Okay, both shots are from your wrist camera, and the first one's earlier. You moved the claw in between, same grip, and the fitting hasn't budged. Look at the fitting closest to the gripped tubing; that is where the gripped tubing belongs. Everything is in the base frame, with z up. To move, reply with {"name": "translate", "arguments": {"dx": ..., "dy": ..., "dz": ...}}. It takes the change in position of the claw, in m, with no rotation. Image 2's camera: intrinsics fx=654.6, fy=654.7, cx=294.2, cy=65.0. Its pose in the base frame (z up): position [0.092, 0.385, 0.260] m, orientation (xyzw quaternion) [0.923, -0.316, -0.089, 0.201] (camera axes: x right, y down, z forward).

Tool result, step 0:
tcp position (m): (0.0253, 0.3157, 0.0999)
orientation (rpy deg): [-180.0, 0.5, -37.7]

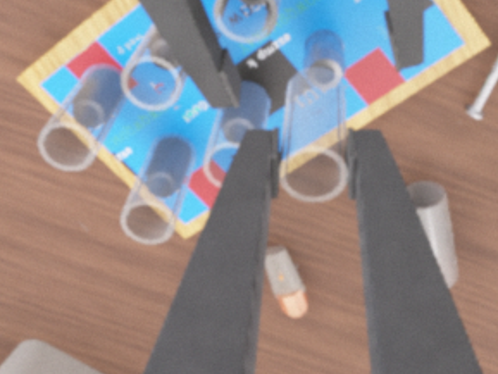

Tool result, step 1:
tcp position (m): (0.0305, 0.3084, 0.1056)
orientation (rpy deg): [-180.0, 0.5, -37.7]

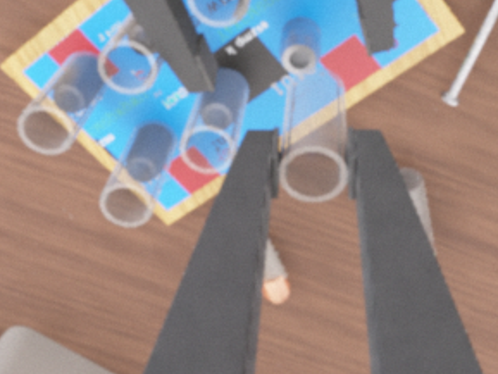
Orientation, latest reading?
[-180.0, 0.5, -37.7]

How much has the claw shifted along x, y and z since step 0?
(0.0052, -0.0073, 0.0057)

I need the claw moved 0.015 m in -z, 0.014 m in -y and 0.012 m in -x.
{"name": "translate", "arguments": {"dx": -0.0120, "dy": -0.0140, "dz": -0.0150}}
